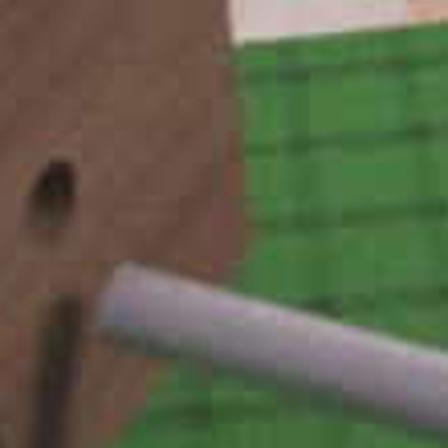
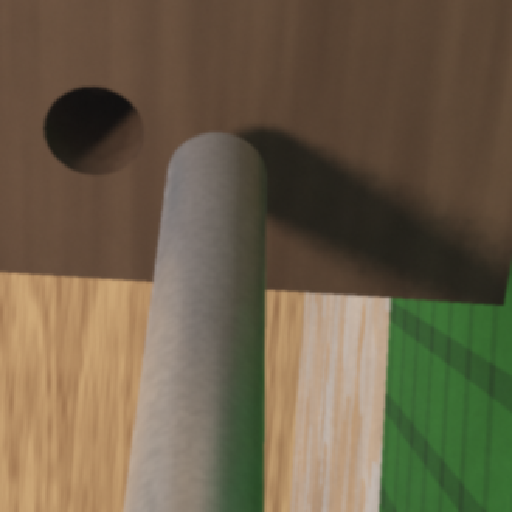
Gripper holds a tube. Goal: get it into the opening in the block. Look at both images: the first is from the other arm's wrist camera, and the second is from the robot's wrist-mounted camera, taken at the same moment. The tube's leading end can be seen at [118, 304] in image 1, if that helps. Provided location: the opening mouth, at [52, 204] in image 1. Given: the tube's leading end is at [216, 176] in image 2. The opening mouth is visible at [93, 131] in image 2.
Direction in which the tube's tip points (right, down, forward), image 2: [0.10, -0.46, 0.88]

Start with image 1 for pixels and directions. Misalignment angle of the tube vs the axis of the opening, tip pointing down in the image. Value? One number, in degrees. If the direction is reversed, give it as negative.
1

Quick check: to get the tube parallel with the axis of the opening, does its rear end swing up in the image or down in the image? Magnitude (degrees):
Down, 1°
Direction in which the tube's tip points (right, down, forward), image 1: [-0.88, -0.26, 0.39]

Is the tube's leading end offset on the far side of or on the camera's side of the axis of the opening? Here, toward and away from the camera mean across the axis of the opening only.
Far side
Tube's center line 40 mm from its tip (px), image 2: [197, 461]
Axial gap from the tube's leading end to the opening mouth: 6.4 mm
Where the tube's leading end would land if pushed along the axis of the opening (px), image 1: [67, 288]
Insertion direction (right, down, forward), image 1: [-0.87, -0.28, 0.41]
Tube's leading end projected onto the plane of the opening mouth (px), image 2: [219, 142]

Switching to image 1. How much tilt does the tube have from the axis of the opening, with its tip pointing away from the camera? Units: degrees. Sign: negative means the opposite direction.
-1
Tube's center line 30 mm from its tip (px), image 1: [381, 381]
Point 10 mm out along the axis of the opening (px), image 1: [135, 228]
